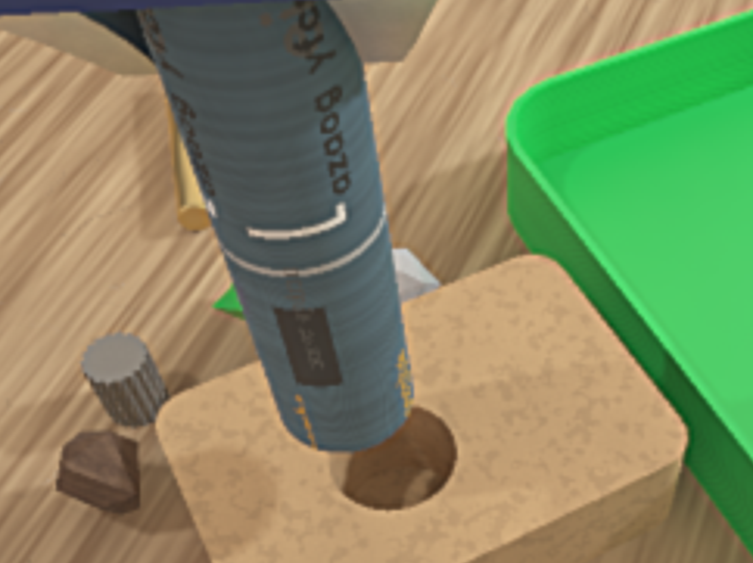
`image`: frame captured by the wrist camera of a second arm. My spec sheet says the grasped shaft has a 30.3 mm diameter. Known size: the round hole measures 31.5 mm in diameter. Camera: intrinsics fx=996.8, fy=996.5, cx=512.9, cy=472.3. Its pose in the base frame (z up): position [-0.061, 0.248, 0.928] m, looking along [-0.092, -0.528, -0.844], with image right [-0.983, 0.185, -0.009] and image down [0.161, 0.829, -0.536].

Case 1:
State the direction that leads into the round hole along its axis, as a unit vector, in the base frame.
[0.00, 0.00, -1.00]
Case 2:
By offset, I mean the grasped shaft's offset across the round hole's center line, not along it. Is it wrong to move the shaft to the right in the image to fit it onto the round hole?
No
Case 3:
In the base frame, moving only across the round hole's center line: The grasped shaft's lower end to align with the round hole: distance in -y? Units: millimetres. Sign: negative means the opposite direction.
-1.2
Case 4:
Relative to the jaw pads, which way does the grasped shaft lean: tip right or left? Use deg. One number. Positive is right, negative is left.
-1.2
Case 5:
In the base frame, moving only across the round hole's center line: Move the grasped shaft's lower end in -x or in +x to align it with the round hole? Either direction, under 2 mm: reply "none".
-x
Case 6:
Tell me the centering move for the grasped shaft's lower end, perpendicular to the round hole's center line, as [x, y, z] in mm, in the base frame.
[-7.7, 1.2, 0.0]
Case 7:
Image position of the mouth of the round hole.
[392, 455]
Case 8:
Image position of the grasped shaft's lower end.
[346, 396]
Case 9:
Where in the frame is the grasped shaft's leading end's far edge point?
[335, 346]
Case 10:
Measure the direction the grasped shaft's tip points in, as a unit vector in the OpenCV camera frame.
[0.01, 0.54, 0.84]
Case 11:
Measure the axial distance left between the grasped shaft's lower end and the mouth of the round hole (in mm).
24.2
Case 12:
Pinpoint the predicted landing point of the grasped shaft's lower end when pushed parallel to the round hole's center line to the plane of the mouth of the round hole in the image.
[361, 456]
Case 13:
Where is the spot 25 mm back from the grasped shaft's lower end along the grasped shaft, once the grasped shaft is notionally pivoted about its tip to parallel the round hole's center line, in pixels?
[327, 322]
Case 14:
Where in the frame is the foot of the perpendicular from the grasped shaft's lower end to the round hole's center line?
[380, 395]
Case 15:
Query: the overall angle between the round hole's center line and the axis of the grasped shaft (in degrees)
0.1
